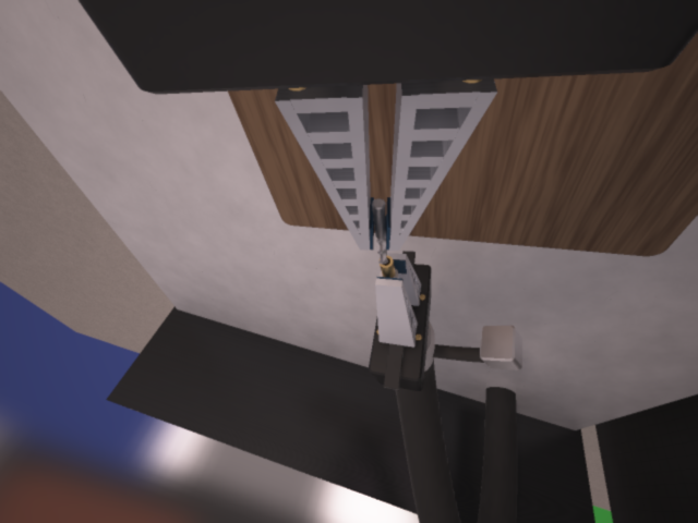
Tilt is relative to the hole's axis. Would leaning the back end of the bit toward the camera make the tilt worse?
Yes
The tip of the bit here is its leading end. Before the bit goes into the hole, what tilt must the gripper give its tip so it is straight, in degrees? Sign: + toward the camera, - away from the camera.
+7.1°
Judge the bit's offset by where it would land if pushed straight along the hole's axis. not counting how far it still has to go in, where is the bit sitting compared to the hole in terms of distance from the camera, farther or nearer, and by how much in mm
nearer, 7.4 mm
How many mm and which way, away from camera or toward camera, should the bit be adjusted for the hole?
7.4 mm away from the camera.
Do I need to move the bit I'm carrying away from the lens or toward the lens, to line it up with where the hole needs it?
I need to move it away from the lens.
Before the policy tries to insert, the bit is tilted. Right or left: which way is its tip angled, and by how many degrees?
Left, 4.3 degrees
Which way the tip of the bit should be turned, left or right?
It should be turned to the right.
